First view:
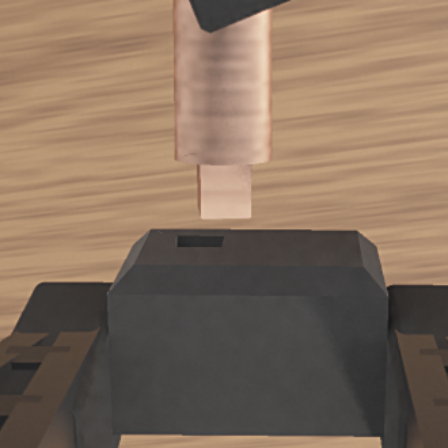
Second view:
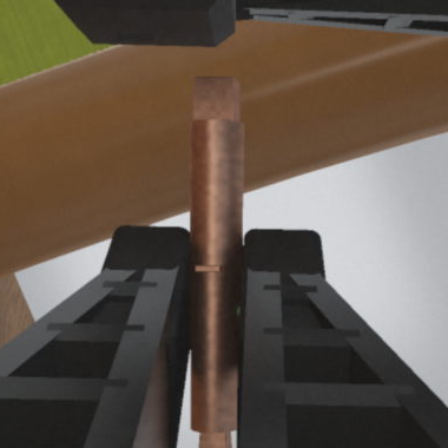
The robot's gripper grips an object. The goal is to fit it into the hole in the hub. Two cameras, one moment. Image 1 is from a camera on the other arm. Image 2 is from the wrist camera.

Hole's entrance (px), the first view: (198, 241)
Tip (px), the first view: (224, 213)
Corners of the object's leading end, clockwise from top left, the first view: (197, 208), (246, 207), (251, 218), (201, 219)
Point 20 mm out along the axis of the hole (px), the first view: (195, 32)
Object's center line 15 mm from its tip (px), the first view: (223, 42)
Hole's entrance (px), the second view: (133, 37)
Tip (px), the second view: (217, 79)
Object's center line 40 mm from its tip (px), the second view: (215, 431)
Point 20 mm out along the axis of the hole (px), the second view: (131, 212)
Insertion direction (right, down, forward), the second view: [0.02, -1.00, -0.07]
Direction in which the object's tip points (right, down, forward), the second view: [0.01, -1.00, -0.07]
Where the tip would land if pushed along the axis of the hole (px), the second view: (218, 34)
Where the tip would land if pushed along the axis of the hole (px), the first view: (224, 266)
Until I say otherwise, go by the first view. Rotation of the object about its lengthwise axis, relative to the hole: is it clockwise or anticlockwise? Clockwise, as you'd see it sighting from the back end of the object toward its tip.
Anticlockwise
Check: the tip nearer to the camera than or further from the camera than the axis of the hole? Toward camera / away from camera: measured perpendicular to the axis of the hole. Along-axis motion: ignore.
Nearer
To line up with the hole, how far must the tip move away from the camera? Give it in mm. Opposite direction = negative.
10.0
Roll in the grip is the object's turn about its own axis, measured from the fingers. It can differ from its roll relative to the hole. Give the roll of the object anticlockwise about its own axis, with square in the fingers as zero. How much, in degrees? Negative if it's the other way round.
8
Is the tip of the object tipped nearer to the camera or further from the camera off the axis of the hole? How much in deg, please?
Further, 1°
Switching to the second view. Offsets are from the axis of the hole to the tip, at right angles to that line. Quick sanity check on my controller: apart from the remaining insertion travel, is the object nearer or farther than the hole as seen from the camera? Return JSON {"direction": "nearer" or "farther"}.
{"direction": "nearer"}
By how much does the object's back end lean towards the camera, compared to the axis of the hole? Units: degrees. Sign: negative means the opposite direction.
1
